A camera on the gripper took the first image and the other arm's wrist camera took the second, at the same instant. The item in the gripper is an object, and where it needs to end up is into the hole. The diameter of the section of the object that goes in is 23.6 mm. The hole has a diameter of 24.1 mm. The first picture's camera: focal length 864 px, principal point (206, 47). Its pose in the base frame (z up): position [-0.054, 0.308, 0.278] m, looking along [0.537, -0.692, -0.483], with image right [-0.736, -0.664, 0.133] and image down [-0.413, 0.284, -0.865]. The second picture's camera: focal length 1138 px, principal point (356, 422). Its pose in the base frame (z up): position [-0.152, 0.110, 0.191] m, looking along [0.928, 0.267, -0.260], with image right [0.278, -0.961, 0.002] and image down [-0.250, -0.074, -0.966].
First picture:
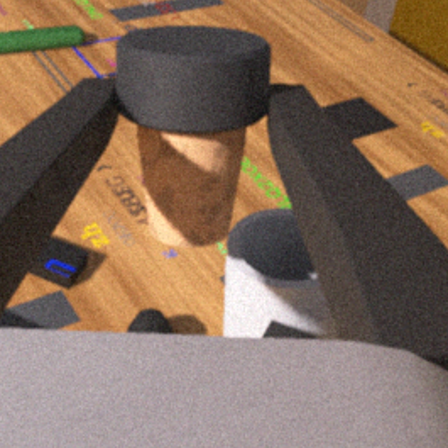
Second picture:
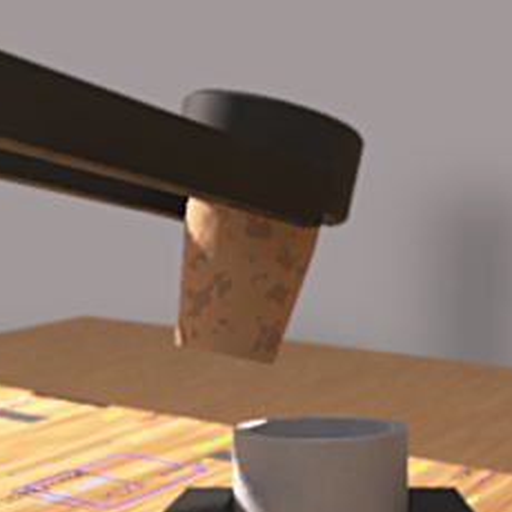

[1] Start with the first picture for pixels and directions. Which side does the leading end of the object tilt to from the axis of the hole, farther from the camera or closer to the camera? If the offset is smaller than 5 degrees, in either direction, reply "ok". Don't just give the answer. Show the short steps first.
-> Leading end at (189, 229)
30 mm back along its center line: (192, 99)
If it were straight, that would be at (190, 113)
The difference has a component of 17.8 px farther from the camera
At about 2.44 px/mm, that's 17.8 / 2.44 = 7.3 mm
Its back end leans asin(7.3 / 30) = 14° that way, so its leading end points closer to the camera
Final answer: Closer
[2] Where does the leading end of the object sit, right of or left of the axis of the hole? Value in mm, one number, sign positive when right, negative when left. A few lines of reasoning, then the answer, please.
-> Leading end at (189, 229), hole at (288, 245)
Gap along the axis ≈ 11.0 mm
Pushed straight in, it lands at (189, 268)
Its miss has a component of 97.9 px left
Scale that way ≈ 4.3 px/mm
Offset = 97.9 / 4.3 = 22.8 mm
Final answer: -22.8
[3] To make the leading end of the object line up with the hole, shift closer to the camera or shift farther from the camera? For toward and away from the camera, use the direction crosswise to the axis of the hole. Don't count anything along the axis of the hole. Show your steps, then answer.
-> The first picture: leading end at (189, 229), hole at (288, 245)
The second picture: leading end at (225, 354), hole at (320, 427)
Let g be the gap along the axis, d the offset away from the first picture's camera, and s the offset to the right in the first picture
s ≈ -22.8 mm
In the first picture it looks 1.4 mm out along the axis: 0.77 g + 0.63 d + 0.04 s = 1.4
In the second picture it looks -17.0 mm across the axis (right is positive): 0.94 d + 0.35 s = -17.0
Solving: g = 10.9 mm, d = -9.6 mm
Final answer: Farther
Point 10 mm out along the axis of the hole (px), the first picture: (290, 211)
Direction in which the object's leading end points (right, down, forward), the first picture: [-0.03, 0.98, 0.22]
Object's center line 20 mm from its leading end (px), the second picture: (248, 245)
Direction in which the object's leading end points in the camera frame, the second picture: [-0.21, 0.98, 0.04]
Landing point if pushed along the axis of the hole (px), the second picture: (226, 415)
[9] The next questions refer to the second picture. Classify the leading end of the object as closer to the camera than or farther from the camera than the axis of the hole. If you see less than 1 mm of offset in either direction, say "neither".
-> Farther
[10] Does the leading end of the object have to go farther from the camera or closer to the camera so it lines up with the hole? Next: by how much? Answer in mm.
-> 18.7 mm closer
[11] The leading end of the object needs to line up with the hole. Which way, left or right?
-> Right
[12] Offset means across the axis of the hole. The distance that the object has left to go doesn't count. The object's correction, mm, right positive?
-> 16.2 mm
